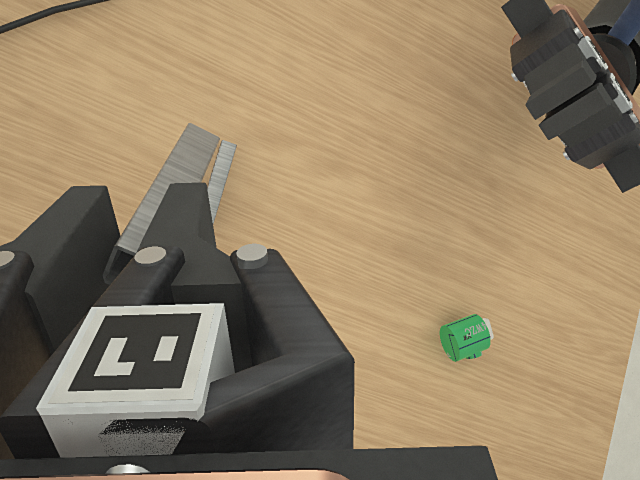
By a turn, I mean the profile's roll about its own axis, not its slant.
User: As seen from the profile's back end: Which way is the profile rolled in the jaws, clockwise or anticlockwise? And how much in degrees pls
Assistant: 30 deg clockwise
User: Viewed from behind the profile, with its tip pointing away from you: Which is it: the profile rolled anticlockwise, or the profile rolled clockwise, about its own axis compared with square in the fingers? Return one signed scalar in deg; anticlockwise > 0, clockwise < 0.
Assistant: -30
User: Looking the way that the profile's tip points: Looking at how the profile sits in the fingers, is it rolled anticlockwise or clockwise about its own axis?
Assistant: Clockwise
